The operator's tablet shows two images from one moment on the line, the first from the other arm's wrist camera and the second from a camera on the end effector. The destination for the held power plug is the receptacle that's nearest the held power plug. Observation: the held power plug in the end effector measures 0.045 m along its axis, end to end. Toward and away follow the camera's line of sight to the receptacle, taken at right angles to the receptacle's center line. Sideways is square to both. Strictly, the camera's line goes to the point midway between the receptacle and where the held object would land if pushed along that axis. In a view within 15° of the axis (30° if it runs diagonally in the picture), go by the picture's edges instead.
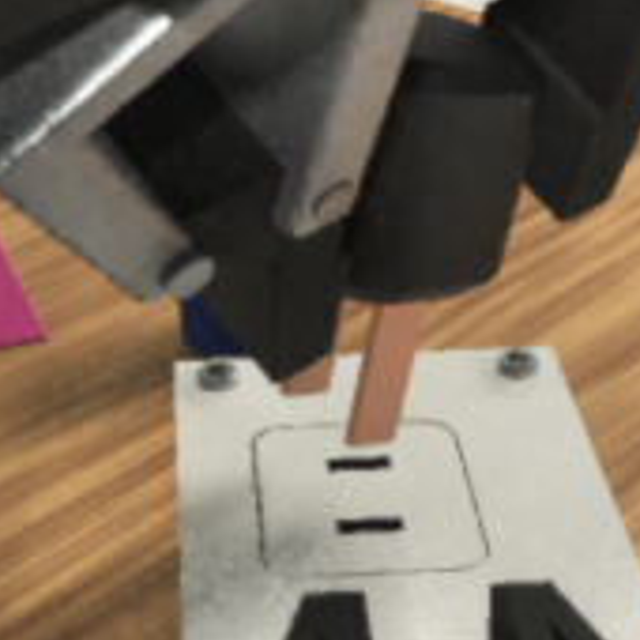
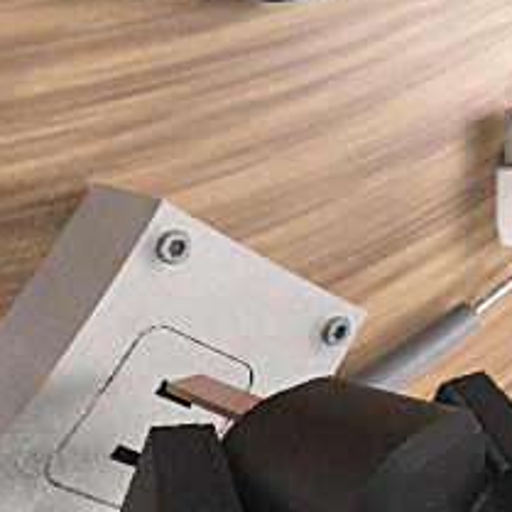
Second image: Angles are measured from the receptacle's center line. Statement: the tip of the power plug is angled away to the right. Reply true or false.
false
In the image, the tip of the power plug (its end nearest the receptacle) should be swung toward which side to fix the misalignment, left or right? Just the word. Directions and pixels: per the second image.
right
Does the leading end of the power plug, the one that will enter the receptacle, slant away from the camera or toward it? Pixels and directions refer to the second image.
toward
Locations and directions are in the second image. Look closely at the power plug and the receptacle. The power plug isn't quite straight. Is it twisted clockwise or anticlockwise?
anticlockwise
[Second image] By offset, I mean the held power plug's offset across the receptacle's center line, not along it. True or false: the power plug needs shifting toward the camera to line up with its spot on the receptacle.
False
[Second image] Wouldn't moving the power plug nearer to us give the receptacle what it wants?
No
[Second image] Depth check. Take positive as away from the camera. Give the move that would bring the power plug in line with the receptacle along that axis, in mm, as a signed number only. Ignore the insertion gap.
+3.8
